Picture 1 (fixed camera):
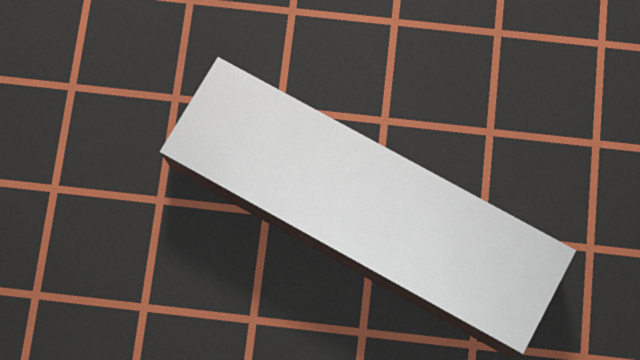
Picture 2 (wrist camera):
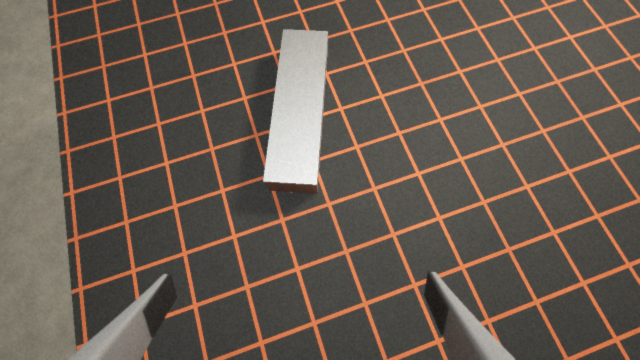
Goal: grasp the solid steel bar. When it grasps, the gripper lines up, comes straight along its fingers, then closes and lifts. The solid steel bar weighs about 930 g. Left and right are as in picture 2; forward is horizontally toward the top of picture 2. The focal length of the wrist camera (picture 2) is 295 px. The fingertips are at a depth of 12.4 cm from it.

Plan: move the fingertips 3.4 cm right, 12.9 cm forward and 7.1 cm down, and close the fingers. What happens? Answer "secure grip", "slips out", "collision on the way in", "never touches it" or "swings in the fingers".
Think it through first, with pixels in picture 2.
Open fingertips: (285, 106) and (421, 104)
Their height above the table: 1.5 cm
Way in: a finger hits the solid steel bar at (282, 119).
Answer: collision on the way in

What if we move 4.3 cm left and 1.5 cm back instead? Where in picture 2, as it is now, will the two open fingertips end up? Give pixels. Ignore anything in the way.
(65, 324) and (324, 322)

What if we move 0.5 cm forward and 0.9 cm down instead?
(185, 272) and (417, 270)
